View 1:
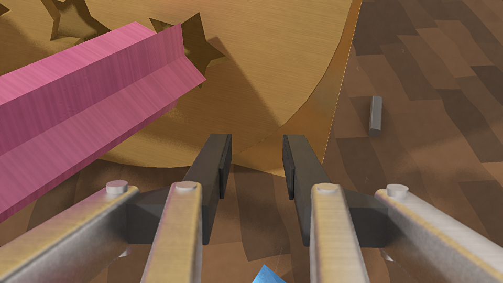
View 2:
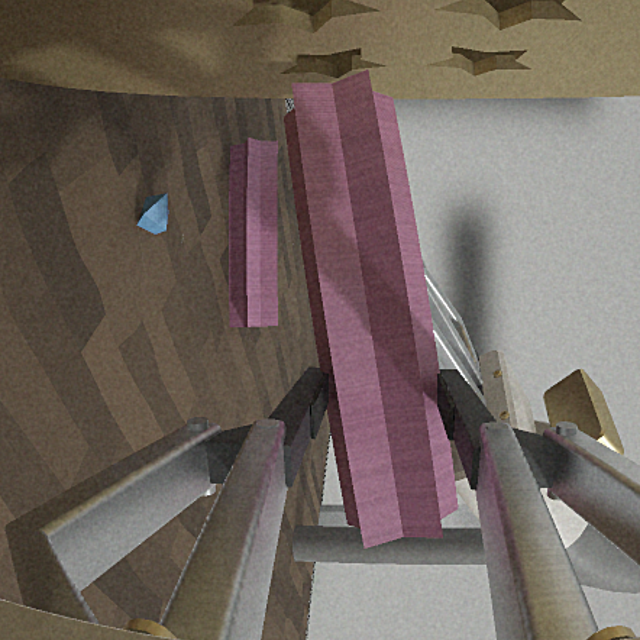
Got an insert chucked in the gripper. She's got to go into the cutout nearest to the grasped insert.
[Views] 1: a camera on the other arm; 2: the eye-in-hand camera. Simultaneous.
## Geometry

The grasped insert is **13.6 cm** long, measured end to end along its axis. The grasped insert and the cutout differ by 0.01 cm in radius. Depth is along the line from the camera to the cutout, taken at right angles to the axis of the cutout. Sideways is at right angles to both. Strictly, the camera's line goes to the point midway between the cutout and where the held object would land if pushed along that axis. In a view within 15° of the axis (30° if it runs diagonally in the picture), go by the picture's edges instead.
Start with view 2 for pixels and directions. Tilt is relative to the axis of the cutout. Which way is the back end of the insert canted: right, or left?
It's canted right.

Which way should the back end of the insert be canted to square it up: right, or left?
It should be canted left.

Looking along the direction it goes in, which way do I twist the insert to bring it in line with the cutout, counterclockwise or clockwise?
Twist it 2° counterclockwise.

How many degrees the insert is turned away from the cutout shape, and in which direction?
2° clockwise

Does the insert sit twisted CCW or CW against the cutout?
It sits twisted 2° CW.

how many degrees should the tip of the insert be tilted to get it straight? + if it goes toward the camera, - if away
+15°

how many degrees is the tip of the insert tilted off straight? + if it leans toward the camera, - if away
-15°

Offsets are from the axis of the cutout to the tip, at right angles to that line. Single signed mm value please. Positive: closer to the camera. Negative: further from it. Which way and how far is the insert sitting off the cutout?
3.3

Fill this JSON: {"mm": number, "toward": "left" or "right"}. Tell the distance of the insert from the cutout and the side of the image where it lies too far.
{"mm": 1.5, "toward": "right"}
